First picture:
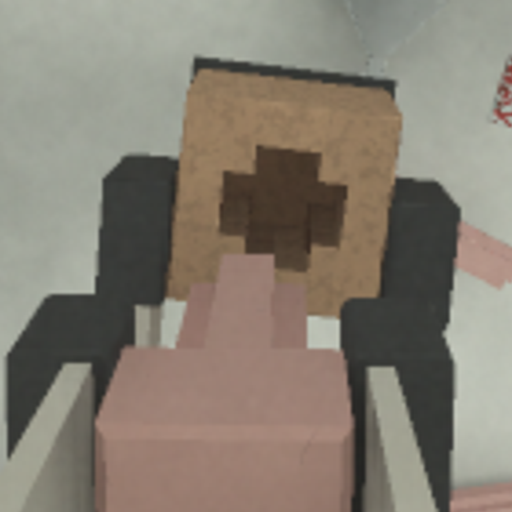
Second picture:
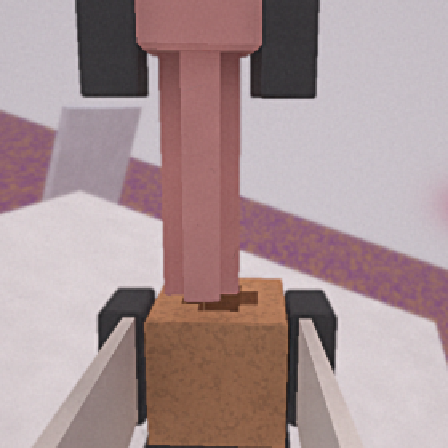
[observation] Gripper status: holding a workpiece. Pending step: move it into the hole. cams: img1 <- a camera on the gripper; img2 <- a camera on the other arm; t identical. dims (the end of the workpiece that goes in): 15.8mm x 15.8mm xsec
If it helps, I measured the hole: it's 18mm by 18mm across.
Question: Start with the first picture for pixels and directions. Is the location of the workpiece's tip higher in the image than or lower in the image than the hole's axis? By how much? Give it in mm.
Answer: Lower, 13 mm

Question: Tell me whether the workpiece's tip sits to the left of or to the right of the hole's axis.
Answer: Left

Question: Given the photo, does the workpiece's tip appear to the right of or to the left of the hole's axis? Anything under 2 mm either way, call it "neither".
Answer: Left

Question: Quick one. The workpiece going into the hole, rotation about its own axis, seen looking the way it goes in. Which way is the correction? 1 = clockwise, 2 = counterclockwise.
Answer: 1

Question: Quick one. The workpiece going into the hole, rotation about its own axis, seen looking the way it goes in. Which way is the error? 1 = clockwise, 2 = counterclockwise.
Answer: 2
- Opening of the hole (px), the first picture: (282, 209)
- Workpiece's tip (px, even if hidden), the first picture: (248, 307)
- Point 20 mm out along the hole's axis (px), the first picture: (281, 243)
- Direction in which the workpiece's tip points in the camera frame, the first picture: [0.00, -0.17, 0.98]
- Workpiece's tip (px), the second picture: (201, 290)
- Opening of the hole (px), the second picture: (220, 297)
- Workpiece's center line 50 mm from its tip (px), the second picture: (199, 48)
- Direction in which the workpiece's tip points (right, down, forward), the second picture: [-0.01, 0.97, 0.23]
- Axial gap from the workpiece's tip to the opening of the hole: 7 mm
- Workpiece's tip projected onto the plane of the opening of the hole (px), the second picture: (202, 318)
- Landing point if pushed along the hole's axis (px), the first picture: (249, 294)

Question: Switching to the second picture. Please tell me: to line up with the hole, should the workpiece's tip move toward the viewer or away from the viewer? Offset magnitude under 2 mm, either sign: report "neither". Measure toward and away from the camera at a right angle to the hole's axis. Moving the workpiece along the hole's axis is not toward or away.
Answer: Away

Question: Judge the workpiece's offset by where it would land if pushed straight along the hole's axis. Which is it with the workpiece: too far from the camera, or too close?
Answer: Too close to the camera, 13 mm.
